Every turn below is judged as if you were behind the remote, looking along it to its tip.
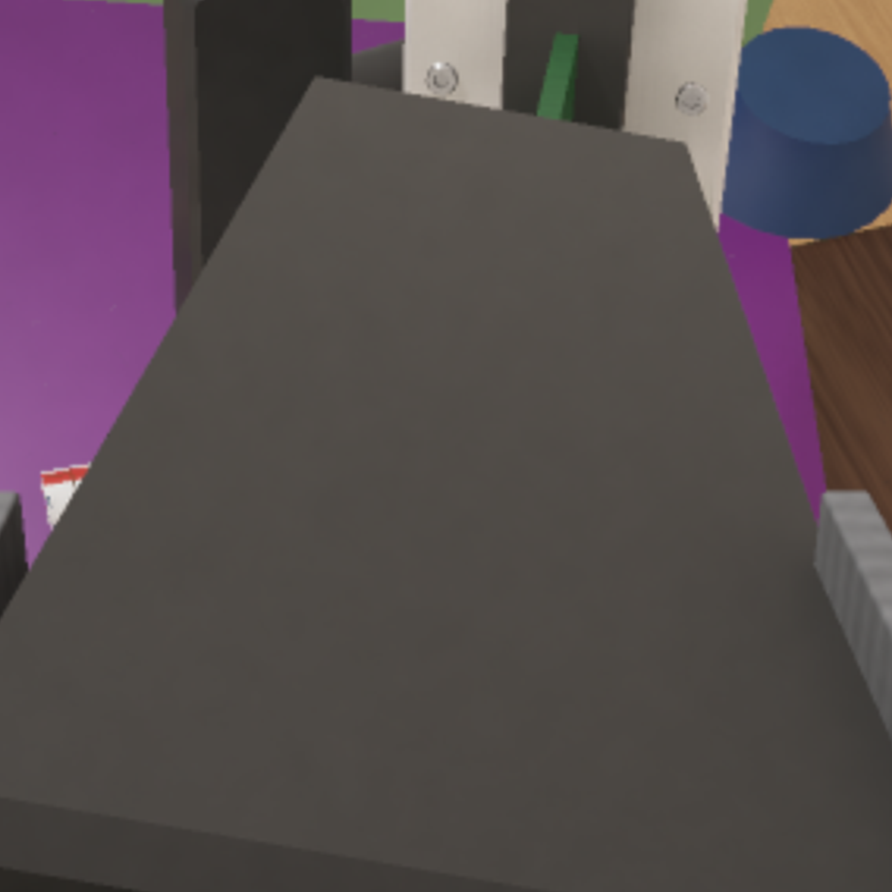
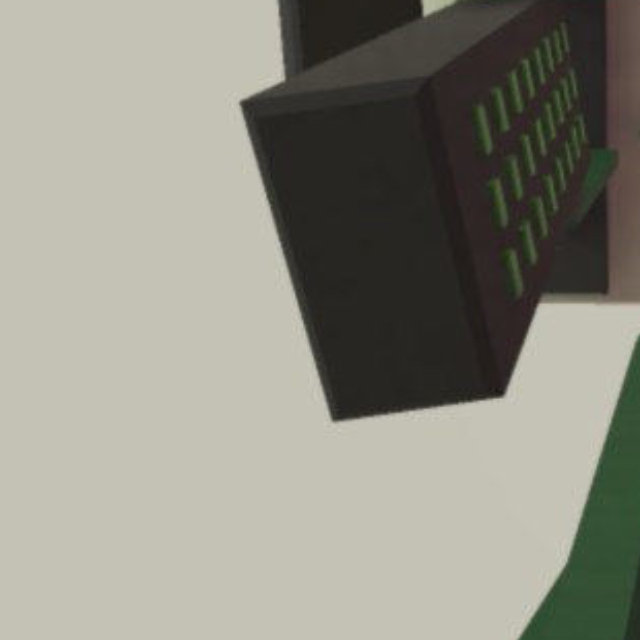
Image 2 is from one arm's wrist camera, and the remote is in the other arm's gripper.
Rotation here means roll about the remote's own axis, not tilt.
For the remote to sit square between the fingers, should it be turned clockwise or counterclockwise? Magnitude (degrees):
9° counterclockwise

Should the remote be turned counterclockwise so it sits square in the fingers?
Yes
